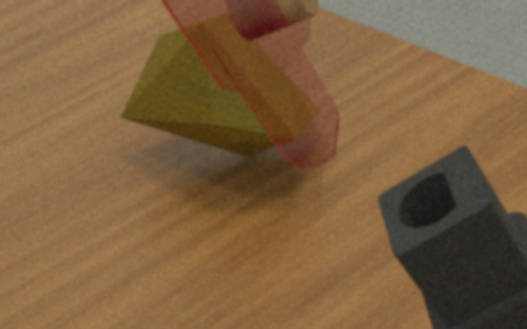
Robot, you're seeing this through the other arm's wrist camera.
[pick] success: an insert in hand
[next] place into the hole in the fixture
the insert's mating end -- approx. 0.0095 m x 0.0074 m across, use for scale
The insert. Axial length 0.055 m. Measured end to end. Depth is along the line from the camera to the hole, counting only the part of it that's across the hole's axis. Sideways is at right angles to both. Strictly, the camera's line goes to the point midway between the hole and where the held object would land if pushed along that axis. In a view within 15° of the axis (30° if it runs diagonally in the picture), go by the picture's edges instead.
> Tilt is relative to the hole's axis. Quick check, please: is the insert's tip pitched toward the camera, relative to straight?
No
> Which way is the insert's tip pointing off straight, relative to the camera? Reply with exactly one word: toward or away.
away
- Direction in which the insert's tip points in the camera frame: [0.42, 0.55, 0.72]
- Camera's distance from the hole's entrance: 14.9 cm
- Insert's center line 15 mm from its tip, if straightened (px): [250, 48]
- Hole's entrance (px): [431, 199]
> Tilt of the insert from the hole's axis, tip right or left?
Left
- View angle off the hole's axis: 55°
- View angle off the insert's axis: 58°
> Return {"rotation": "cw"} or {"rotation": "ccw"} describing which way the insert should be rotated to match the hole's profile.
{"rotation": "ccw"}
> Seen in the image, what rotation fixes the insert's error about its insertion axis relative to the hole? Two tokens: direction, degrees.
anticlockwise 15
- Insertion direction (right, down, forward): [0.49, 0.54, 0.68]
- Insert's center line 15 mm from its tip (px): [259, 44]
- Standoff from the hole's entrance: 17.4 mm
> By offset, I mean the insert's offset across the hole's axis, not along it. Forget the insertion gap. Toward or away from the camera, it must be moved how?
Away from the camera
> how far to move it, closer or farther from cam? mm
farther, 1.5 mm
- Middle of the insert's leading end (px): [320, 144]
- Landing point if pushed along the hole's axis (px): [389, 238]
